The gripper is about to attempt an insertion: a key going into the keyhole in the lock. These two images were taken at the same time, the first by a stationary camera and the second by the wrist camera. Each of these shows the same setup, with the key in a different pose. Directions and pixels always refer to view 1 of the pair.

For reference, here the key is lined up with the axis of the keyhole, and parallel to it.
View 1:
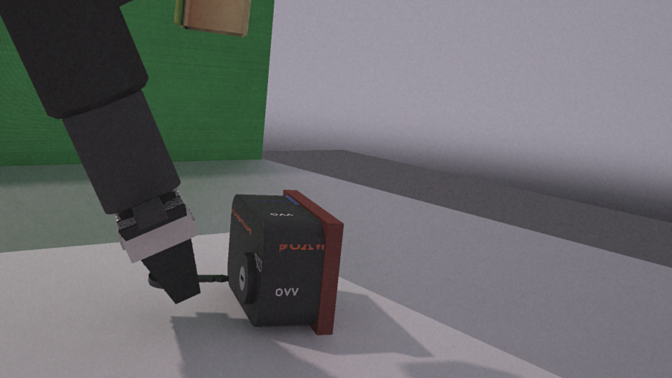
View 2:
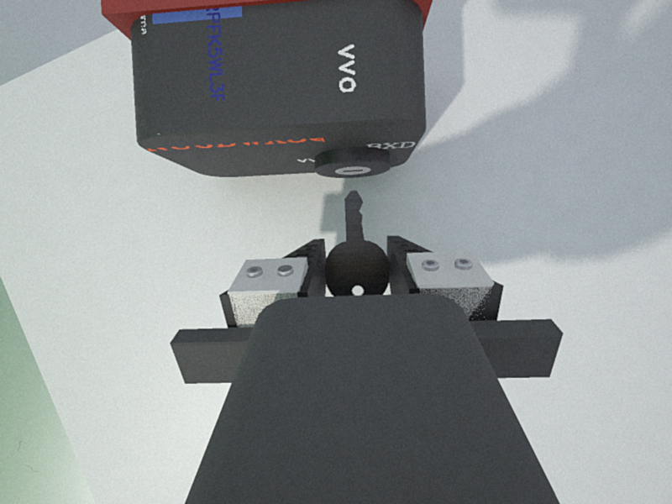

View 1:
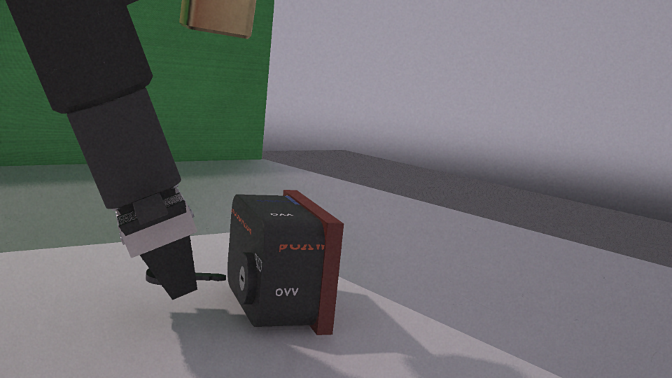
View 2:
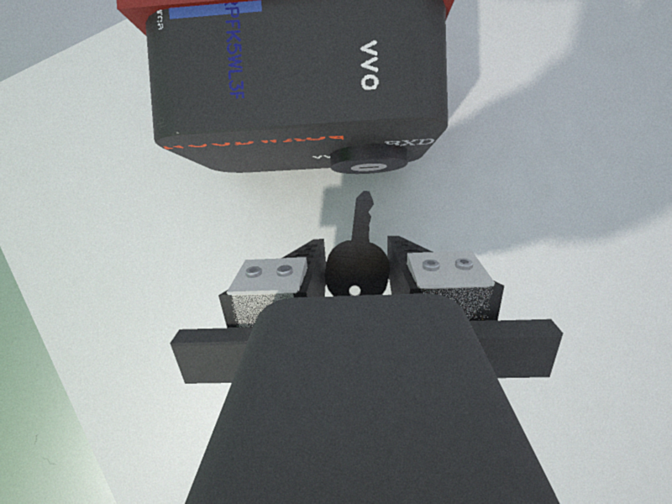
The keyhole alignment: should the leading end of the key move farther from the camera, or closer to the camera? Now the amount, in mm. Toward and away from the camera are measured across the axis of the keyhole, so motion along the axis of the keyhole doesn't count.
closer, 1.1 mm
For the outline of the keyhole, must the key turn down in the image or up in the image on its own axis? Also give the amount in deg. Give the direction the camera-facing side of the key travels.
0°
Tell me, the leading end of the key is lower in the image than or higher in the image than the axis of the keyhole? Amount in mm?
higher, 0.4 mm
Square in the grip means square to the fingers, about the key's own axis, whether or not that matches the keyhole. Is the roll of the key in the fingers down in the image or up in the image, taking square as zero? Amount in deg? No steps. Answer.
0°
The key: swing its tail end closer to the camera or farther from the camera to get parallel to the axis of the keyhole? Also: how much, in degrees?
closer, 8°
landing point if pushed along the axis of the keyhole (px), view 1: (241, 277)

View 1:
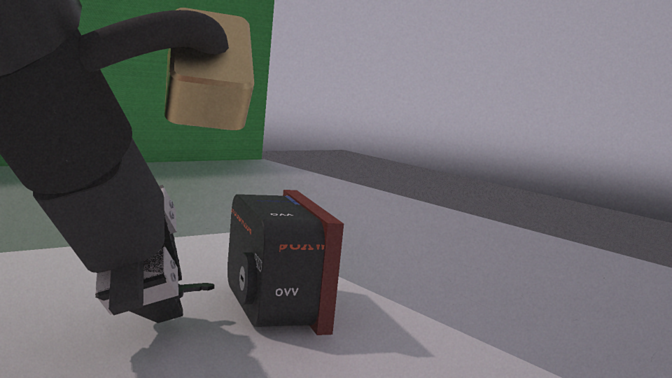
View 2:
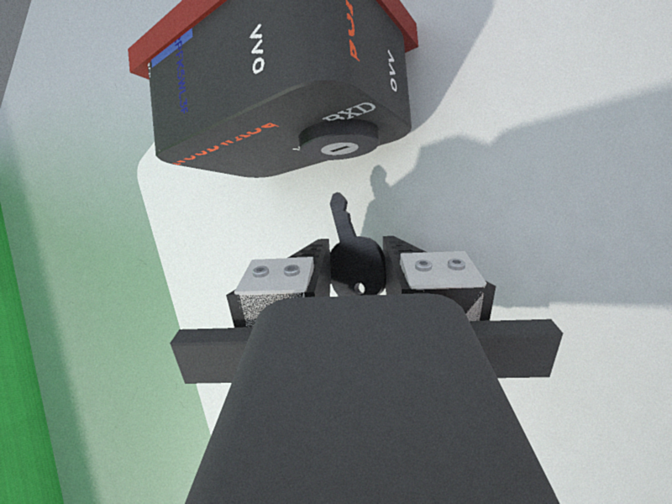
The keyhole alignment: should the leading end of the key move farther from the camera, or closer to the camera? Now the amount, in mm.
closer, 9.3 mm
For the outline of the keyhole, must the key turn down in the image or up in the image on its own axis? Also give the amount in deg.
0°
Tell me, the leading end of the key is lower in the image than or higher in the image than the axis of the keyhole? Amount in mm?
lower, 4.0 mm
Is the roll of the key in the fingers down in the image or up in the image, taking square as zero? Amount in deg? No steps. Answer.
up, 32°
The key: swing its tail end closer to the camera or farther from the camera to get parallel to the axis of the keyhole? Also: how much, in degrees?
farther, 11°
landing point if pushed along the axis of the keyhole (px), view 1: (238, 285)

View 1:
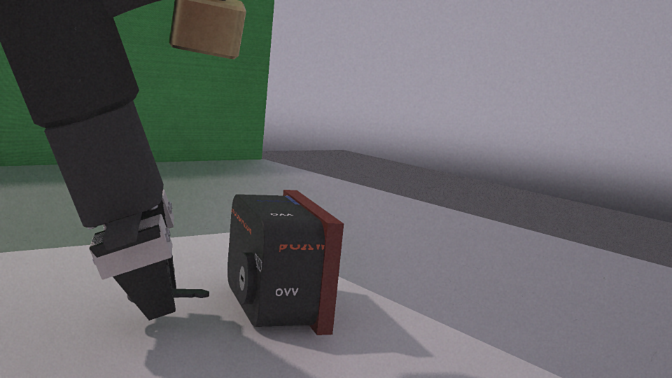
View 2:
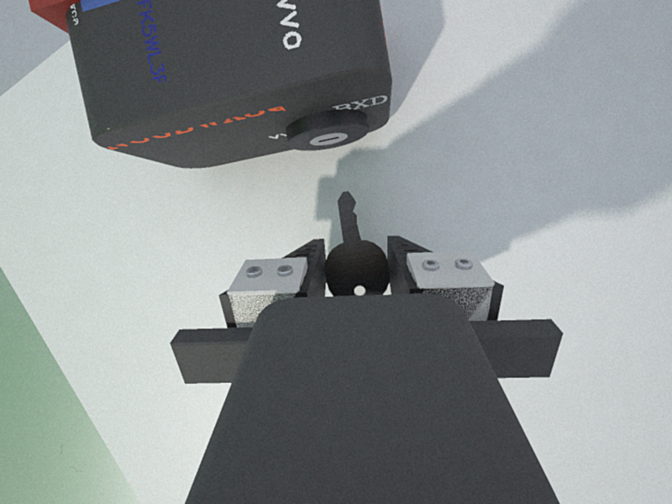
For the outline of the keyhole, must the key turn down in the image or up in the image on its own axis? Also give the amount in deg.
up, 5°
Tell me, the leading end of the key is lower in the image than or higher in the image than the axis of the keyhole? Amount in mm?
lower, 7.9 mm
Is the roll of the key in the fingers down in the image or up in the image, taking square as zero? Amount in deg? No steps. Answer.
0°
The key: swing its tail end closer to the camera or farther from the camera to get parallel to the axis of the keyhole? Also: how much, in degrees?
closer, 1°
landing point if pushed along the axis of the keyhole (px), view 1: (241, 293)
